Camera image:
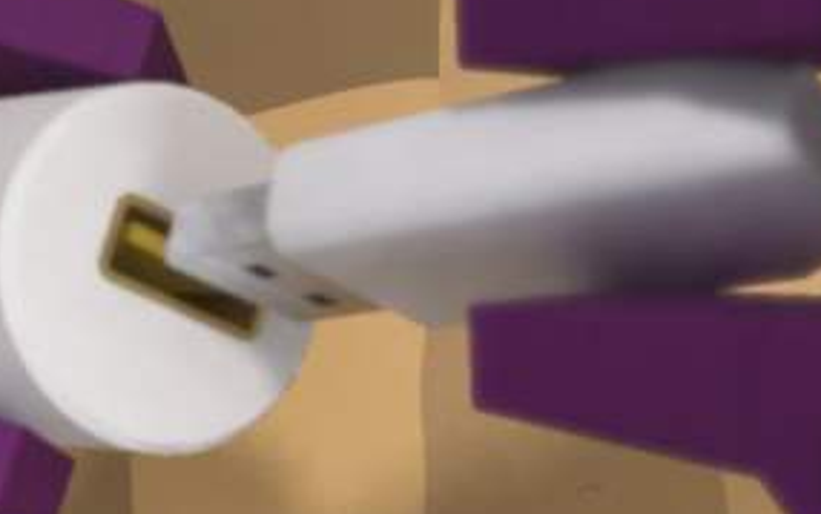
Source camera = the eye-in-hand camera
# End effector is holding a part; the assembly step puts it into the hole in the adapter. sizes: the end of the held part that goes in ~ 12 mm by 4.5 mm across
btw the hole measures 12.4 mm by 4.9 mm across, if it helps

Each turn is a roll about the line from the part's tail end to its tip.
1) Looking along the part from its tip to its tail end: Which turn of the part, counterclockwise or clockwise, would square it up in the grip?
Clockwise
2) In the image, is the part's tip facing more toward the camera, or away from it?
Away
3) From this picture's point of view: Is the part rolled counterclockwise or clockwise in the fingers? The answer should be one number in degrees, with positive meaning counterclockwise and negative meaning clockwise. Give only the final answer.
-25
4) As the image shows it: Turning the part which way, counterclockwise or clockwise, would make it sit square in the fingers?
Counterclockwise
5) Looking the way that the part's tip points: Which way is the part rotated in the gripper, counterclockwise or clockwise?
Clockwise
